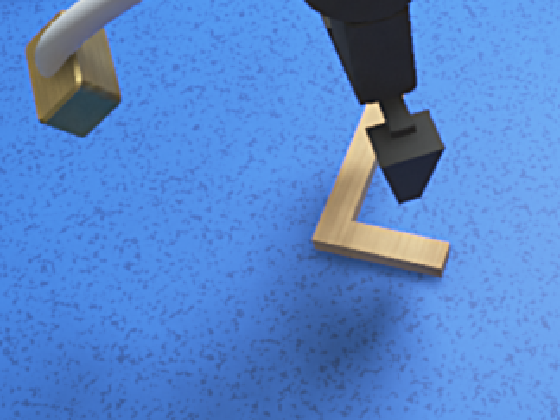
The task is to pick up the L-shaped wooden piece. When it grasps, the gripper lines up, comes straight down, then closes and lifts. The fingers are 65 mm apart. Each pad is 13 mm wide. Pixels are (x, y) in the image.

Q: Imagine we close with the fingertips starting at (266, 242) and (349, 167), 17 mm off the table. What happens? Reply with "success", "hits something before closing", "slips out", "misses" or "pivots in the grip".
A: misses
